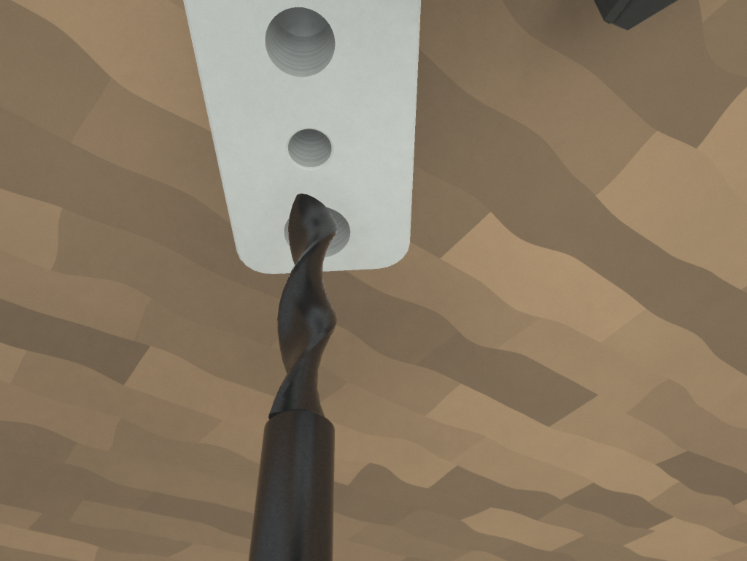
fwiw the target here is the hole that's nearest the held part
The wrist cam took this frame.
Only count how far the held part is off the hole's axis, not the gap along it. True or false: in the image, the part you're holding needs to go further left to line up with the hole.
True

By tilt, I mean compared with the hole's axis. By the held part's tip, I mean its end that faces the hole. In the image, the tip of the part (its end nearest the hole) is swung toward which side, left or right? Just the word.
right

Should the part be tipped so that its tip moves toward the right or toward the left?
Its tip should move toward the left.

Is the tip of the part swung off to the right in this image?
Yes.

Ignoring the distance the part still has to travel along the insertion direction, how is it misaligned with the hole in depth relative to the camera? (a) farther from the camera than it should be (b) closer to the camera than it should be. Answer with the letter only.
b

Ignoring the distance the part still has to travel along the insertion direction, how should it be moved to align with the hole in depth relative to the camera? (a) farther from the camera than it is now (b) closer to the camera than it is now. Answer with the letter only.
a
